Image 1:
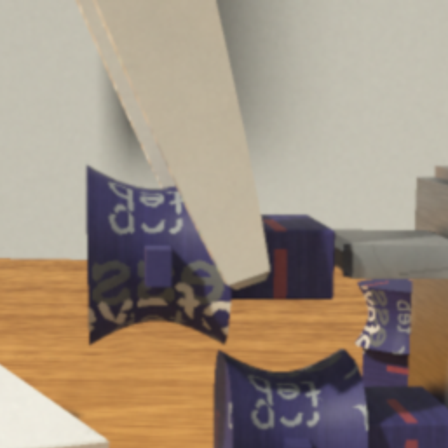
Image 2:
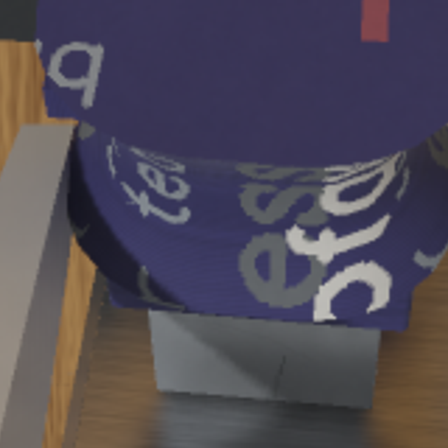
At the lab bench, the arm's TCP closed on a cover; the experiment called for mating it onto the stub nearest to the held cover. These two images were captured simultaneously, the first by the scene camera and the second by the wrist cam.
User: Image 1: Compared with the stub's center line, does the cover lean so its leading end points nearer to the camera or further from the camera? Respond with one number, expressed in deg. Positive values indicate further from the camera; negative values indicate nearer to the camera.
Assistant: 0
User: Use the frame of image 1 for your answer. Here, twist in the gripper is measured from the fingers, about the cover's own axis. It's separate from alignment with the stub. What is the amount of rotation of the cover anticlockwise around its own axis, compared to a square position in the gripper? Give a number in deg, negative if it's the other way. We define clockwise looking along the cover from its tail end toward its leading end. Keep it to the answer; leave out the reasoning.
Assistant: -5
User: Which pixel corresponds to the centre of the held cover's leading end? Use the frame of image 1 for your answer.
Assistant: (319, 254)
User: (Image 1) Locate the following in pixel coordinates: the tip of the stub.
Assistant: (331, 253)
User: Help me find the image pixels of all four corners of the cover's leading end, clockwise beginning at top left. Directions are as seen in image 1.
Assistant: (307, 213), (335, 230), (333, 300), (306, 276)
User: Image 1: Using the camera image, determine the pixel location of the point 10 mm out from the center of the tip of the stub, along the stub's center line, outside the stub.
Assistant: (277, 252)
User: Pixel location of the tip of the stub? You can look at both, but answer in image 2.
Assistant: (266, 282)
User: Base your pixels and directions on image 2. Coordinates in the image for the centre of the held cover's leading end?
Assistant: (263, 267)
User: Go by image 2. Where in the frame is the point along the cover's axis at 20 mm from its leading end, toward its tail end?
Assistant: (263, 157)
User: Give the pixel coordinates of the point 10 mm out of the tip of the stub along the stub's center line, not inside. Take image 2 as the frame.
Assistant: (266, 231)
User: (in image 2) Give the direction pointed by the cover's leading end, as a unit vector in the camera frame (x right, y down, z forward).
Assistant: [0.00, 0.69, 0.72]
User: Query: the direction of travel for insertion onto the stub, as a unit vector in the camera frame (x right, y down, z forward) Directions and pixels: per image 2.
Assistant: [0.00, 0.69, 0.72]
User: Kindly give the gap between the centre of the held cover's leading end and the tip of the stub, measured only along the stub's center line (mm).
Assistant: 2.3 mm
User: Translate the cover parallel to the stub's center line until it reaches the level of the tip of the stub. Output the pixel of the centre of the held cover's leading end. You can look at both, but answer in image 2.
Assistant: (263, 279)
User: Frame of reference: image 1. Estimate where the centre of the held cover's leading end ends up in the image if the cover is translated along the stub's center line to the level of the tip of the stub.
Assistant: (332, 254)
